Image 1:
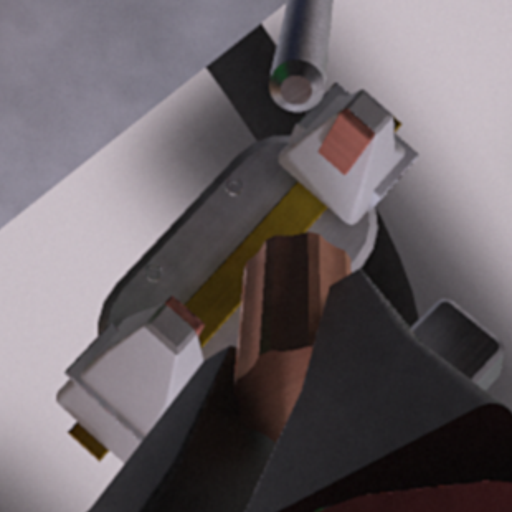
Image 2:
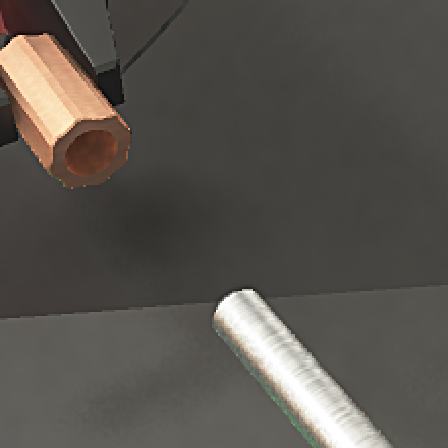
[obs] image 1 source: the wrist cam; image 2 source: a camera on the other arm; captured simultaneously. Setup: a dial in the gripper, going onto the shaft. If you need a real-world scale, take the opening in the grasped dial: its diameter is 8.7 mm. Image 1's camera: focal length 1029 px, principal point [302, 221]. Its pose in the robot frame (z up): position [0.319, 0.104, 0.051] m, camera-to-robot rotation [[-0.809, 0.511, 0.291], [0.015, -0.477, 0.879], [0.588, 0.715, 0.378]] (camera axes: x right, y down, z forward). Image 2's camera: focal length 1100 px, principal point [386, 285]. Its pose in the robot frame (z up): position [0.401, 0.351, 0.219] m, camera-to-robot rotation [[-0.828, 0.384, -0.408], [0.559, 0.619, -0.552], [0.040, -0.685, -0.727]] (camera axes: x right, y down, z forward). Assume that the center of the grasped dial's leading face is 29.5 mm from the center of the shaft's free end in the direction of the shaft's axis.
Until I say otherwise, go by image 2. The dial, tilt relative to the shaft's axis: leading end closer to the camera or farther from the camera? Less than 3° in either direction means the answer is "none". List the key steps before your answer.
Leading end at [91, 153]
20 mm back along its center line: [39, 83]
If it were straight, that would be at [35, 88]
The difference has a component of 2.1 px closer to the camera
At about 5.0 px/mm, that's 2.1 / 5.0 = 0.4 mm
Its back end leans asin(0.4 / 20) = 1° that way, so its leading end points farther from the camera
=> none

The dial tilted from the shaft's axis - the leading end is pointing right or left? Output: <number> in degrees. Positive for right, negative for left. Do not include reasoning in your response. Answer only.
-3

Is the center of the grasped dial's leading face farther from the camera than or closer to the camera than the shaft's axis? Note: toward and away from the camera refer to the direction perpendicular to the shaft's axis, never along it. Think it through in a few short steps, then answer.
Image 2: leading end at [91, 153], shaft at [230, 304]
Image 1: leading end at [299, 276], shaft at [296, 90]
Let g be the gap along the axis, d the offset away from image 2's camera, and s the offset to the right in image 2
s ≈ -1.0 mm
In image 2 it looks 31.8 mm out along the axis: 0.8 g - 0.6 d = 31.8
In image 1 it looks 23.6 mm out along the axis: 0.39 g - 0.85 d - 0.34 s = 23.6
Solving: g = 29.3 mm, d = -13.9 mm
=> closer
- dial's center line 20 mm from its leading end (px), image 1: [298, 375]
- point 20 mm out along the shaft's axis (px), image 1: [286, 150]
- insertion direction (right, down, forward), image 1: [0.06, -0.50, 0.86]
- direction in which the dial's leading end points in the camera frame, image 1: [0.00, -0.51, 0.86]
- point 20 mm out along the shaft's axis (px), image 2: [164, 229]
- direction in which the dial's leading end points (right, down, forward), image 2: [0.57, 0.64, -0.52]
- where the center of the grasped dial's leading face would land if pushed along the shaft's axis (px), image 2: [187, 265]
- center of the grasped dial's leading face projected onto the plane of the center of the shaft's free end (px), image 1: [310, 171]
